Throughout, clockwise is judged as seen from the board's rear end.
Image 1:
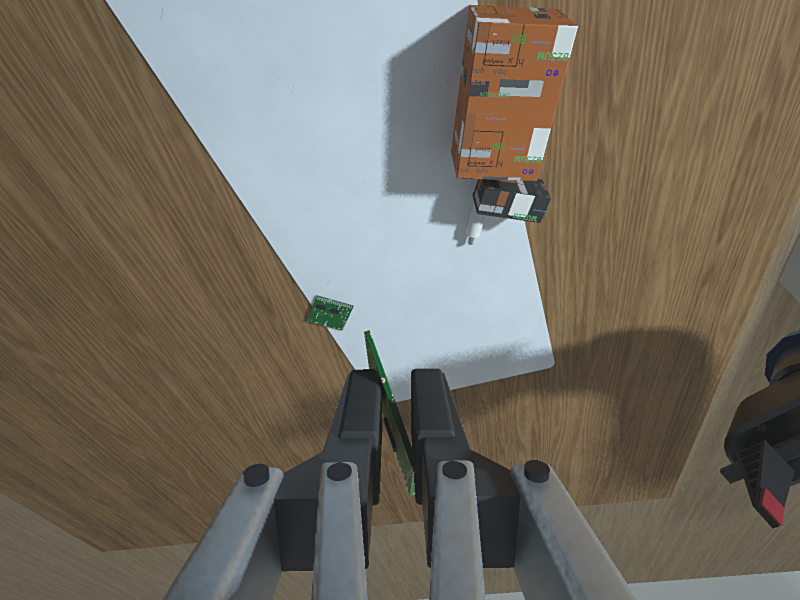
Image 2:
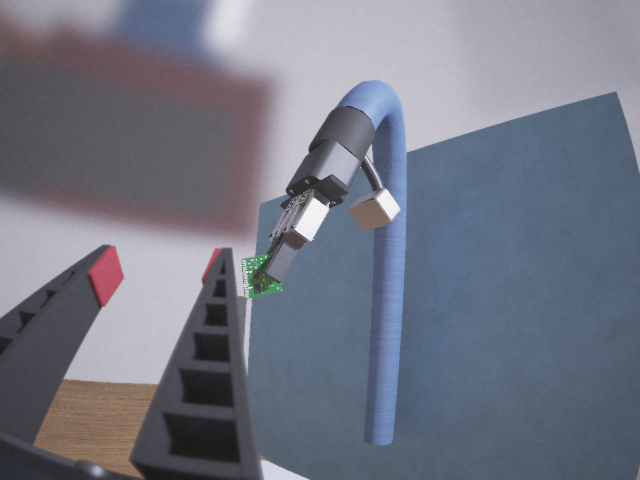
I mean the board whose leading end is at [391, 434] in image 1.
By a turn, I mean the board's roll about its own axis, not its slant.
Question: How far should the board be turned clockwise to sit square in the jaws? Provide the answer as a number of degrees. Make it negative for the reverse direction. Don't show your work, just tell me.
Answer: +19

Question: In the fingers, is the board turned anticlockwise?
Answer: yes
